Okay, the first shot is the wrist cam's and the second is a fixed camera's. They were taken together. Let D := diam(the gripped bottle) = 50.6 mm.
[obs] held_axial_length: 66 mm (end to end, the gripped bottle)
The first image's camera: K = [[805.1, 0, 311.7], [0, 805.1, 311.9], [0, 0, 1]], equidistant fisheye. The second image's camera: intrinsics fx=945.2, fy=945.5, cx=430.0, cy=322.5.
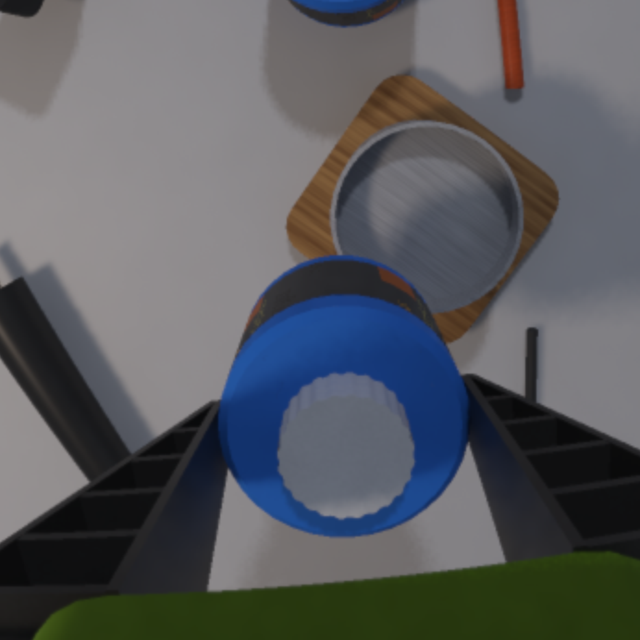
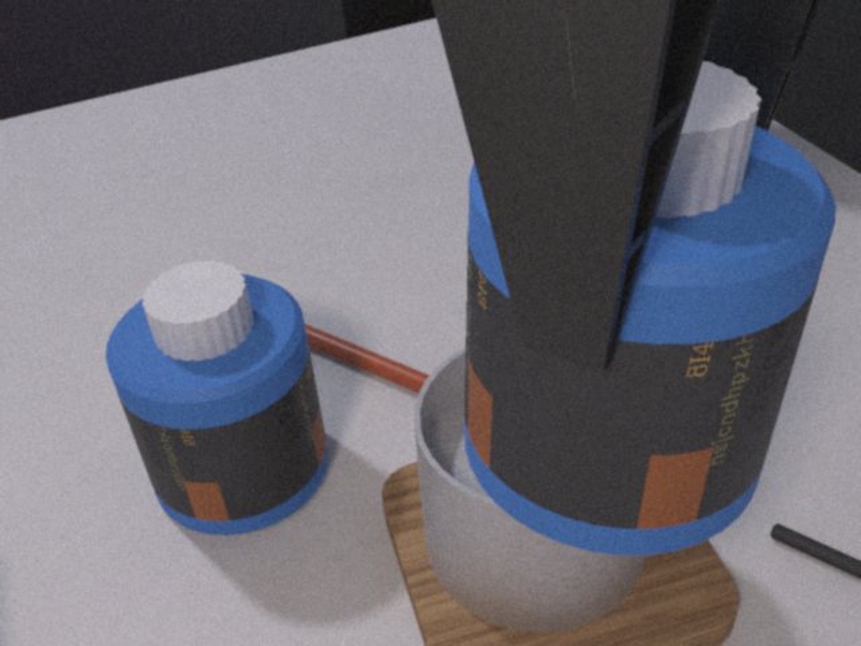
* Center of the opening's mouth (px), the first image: [427, 219]
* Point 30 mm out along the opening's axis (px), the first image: [434, 235]
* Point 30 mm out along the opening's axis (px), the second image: [539, 310]

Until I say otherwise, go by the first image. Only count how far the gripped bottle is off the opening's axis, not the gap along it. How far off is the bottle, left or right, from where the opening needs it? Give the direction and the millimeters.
23.4 mm left

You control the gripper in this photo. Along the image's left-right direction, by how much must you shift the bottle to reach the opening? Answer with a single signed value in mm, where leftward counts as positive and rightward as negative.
-23.4 mm
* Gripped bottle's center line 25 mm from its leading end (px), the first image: [342, 381]
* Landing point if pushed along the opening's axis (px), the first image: [345, 320]

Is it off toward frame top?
No

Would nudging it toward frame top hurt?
No

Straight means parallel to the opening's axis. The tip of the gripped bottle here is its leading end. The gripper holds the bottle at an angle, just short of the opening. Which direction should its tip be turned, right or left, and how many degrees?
Right, 4 degrees

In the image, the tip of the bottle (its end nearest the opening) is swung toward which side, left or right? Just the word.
left
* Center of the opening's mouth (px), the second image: [537, 412]

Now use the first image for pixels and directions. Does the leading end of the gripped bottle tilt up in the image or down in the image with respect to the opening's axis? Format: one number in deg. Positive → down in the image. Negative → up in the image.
-1
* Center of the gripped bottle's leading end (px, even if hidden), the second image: [608, 446]
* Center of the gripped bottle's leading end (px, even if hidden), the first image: [340, 348]
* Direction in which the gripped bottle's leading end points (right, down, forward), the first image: [0.02, -0.26, 0.97]
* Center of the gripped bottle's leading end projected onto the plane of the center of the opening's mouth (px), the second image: [598, 548]

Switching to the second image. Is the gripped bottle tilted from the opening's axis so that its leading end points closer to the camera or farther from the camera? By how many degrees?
3° closer

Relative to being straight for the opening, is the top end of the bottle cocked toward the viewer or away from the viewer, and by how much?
Away from the viewer, 3°

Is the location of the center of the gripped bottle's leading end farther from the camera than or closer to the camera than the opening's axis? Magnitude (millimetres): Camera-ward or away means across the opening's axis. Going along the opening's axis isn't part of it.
35.7 mm closer

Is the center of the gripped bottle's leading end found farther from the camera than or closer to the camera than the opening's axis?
Closer
